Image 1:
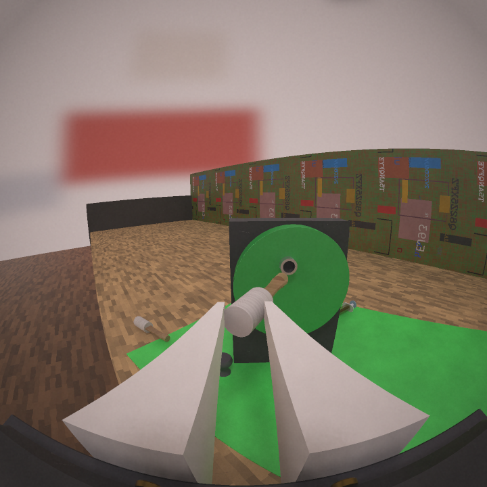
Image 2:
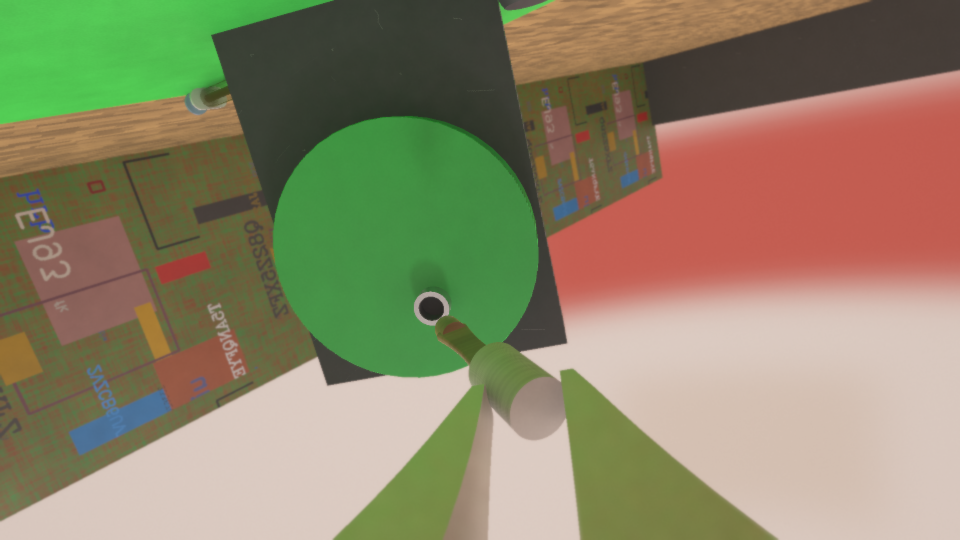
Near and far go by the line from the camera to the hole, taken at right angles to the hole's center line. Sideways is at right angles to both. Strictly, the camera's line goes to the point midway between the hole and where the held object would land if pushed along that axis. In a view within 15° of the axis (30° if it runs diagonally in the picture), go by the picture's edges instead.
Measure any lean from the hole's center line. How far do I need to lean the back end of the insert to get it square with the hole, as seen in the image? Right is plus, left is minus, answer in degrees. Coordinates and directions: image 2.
-23°
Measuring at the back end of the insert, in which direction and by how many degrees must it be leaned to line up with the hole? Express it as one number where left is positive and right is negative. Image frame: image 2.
+23°
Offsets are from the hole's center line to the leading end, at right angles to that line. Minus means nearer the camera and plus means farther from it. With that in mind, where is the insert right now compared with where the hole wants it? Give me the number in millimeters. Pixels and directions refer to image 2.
-6 mm
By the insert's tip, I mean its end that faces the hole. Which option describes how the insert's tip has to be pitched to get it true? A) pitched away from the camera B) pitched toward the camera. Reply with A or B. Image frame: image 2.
B
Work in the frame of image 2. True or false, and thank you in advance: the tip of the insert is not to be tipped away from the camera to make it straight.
True
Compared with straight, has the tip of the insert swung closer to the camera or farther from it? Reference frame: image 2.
farther
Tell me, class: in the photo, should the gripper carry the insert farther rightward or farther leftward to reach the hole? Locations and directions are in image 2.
It should carry it farther leftward.
